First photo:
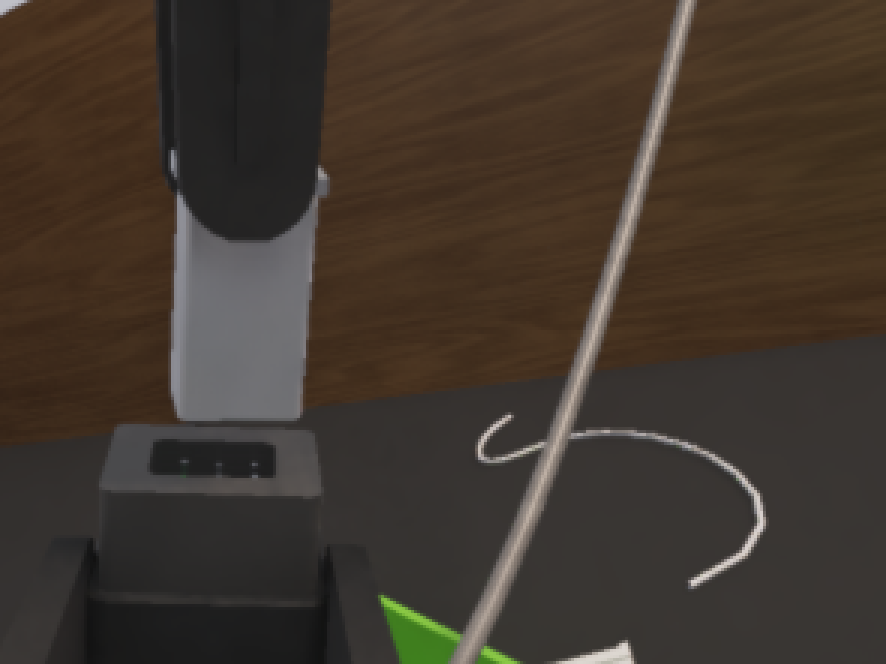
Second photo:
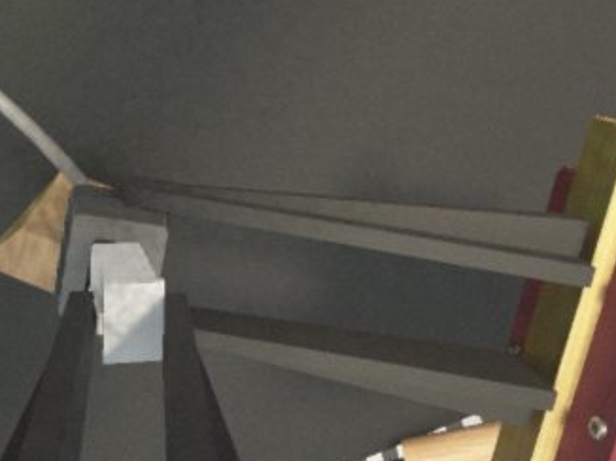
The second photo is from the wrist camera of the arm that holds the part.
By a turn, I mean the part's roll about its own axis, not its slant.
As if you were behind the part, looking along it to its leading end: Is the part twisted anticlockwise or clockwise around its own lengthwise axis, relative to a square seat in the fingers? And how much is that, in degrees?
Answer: 0 deg

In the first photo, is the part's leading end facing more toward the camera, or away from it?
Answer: Away
